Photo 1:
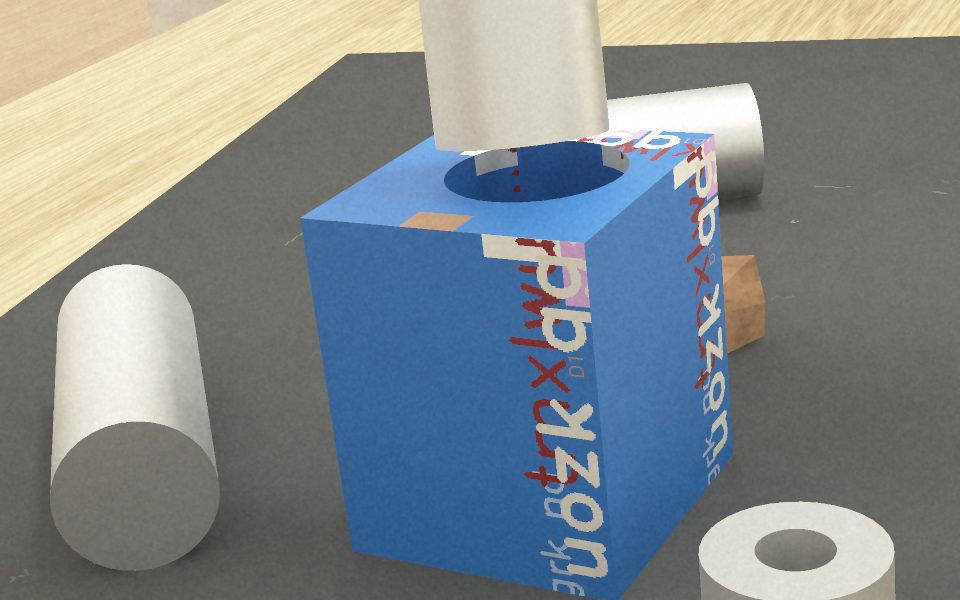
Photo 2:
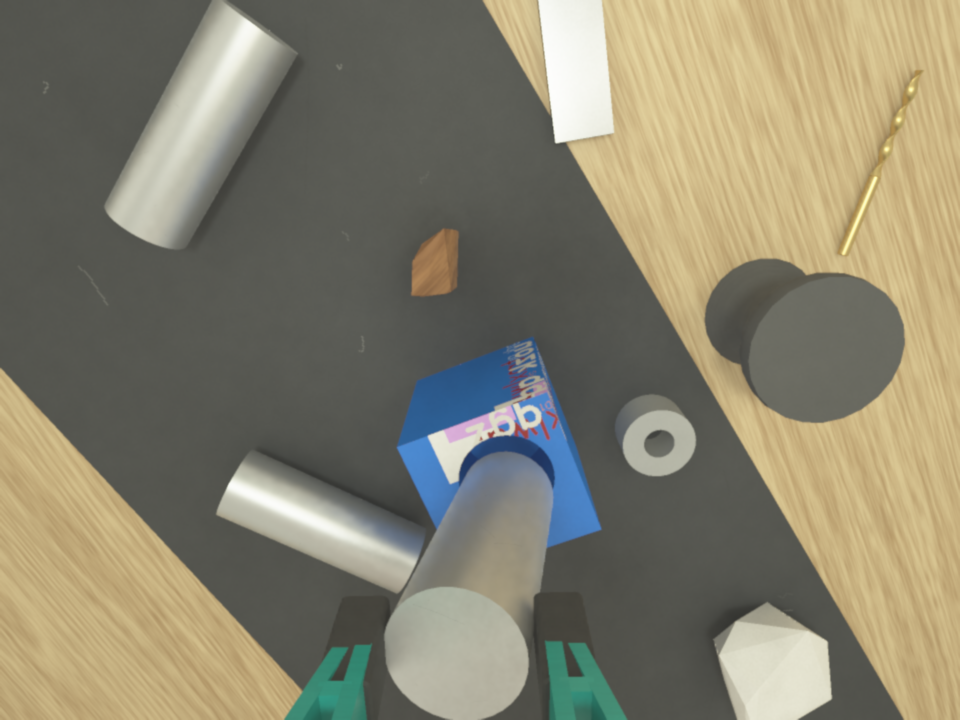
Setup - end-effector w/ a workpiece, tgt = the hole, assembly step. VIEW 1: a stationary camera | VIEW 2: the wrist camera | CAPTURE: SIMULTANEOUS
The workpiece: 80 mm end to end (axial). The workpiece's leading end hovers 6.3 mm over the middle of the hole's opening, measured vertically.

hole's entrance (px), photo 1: [536, 170]
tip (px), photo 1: [522, 138]
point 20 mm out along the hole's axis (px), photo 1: [524, 53]
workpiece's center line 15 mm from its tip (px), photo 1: [512, 46]
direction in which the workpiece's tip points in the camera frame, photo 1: [0.11, 0.98, 0.18]
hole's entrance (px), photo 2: [506, 479]
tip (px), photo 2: [507, 495]
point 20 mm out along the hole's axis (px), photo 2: [508, 512]
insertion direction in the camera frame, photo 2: [0.01, -0.31, 0.95]
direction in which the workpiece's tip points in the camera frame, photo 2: [0.17, -0.18, 0.97]
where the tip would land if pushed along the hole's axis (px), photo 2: [506, 485]
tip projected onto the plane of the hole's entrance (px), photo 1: [526, 174]
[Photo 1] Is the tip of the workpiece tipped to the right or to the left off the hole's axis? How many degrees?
0 degrees
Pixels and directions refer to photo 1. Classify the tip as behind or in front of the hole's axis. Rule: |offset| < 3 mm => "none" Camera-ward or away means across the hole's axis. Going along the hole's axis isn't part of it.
none
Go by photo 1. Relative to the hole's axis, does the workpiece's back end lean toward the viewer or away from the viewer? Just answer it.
away
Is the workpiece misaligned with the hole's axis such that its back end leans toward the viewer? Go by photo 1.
no
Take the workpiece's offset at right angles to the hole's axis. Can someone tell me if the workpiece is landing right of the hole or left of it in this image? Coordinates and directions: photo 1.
It's landing left of it.
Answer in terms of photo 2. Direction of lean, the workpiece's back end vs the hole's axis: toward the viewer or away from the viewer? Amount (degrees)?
toward, 8 degrees
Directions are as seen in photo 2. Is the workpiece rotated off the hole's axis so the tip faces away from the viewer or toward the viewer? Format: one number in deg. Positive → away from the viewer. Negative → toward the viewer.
8
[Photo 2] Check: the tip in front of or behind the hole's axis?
behind
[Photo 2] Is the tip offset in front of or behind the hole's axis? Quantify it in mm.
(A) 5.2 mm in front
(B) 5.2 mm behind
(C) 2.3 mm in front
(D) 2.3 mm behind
D
